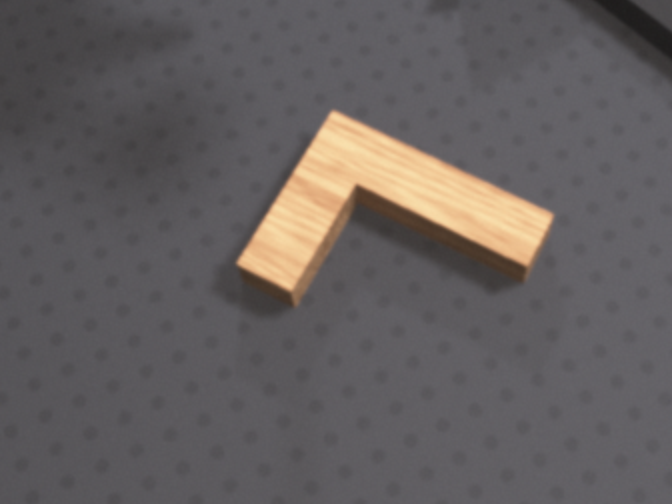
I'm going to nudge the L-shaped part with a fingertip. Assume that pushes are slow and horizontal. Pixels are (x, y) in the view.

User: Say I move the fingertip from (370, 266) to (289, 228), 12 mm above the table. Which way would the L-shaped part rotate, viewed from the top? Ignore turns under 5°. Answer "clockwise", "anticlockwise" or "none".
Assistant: clockwise
